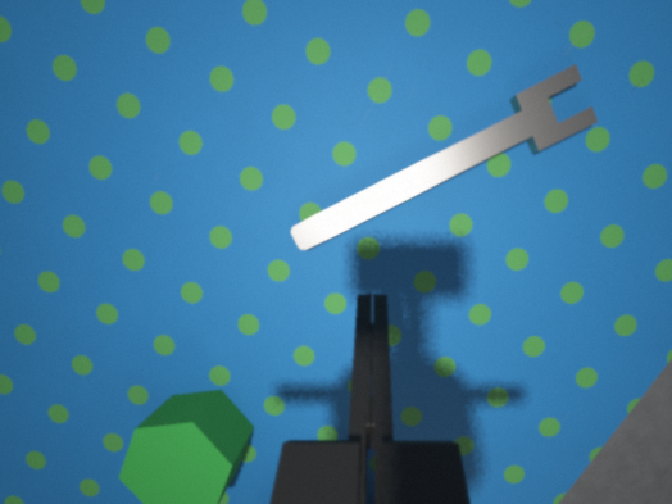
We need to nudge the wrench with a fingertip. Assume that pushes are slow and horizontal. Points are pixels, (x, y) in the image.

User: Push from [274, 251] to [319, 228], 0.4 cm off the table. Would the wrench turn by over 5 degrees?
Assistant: No.
